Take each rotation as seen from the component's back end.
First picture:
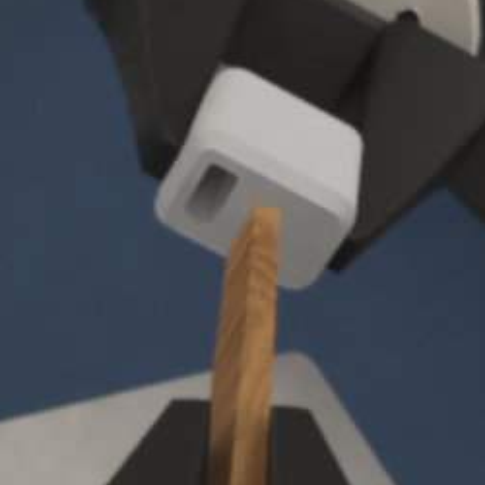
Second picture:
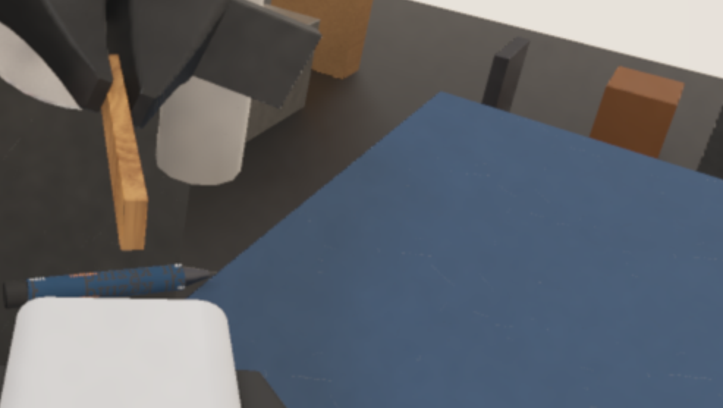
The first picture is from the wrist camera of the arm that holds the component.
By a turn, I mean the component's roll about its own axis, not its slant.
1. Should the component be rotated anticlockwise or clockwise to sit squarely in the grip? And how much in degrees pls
21° anticlockwise
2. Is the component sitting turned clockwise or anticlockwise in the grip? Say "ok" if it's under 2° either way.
clockwise
